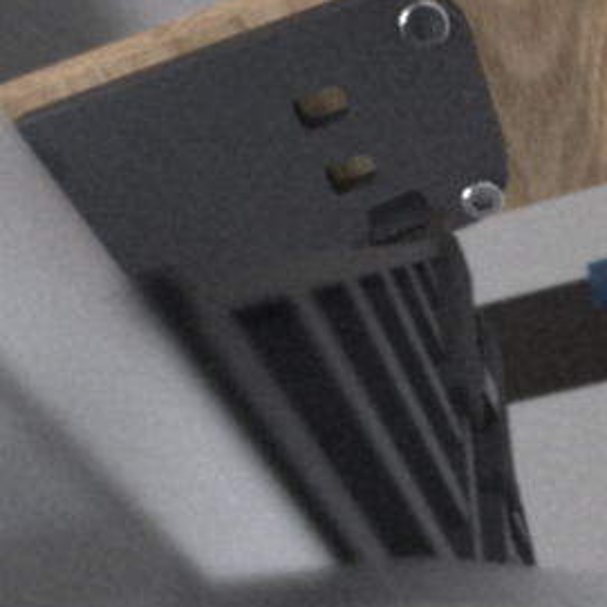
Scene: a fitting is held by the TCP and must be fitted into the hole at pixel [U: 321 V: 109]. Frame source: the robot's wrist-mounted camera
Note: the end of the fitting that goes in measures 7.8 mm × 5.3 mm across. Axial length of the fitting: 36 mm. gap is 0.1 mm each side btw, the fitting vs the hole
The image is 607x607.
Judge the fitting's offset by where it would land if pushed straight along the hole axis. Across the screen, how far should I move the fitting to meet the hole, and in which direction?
11.8 mm to the left
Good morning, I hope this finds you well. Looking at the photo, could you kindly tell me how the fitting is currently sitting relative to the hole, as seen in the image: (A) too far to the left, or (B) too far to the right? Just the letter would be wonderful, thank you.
B
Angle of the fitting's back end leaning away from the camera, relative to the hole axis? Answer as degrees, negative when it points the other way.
-4
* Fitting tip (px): (399, 215)
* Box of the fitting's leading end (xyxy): [365, 189, 432, 240]
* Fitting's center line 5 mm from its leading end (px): (403, 237)
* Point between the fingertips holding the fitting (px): (423, 314)
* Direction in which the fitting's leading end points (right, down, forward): [-0.12, -0.65, 0.76]
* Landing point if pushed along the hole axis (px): (402, 109)
